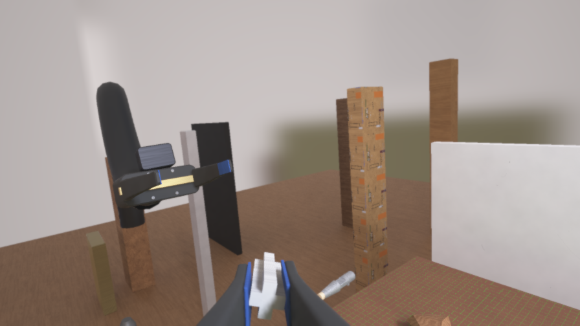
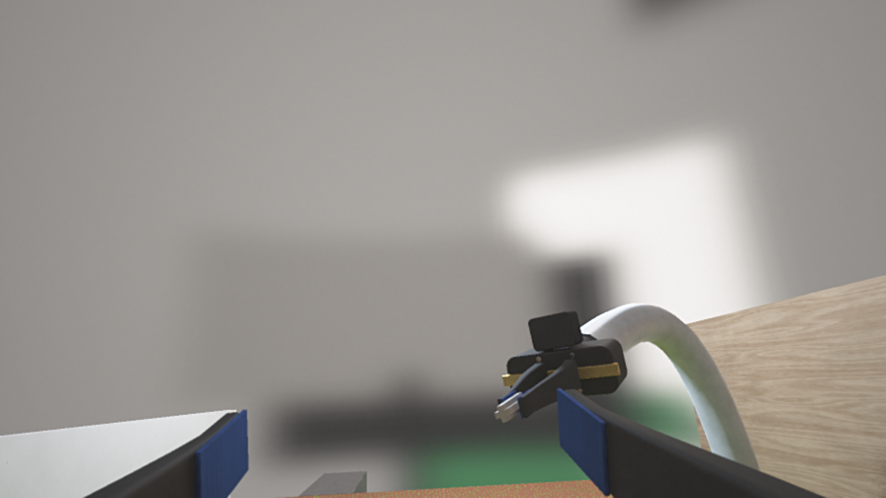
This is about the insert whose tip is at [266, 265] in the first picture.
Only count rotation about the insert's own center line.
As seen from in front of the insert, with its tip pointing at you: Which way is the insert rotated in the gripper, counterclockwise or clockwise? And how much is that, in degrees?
Counterclockwise, 12°
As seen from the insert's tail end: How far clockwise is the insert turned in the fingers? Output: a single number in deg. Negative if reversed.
12
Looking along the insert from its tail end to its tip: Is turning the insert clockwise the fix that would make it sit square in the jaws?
No
